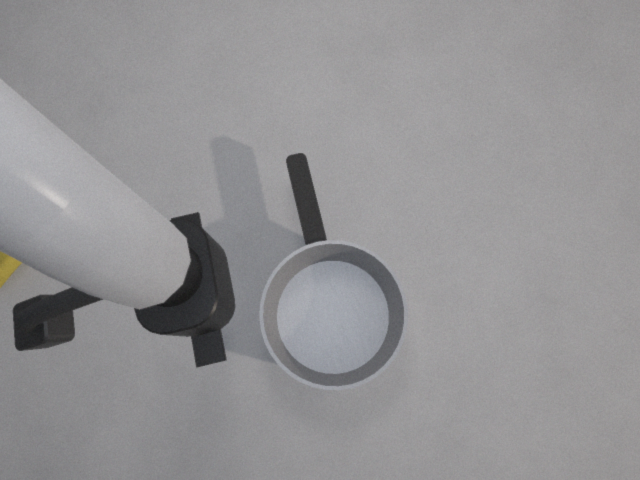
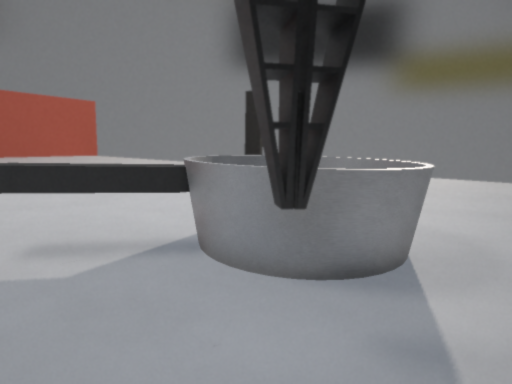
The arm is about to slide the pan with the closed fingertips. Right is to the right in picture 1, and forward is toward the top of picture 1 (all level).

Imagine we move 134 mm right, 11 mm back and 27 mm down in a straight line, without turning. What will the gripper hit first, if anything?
The pan
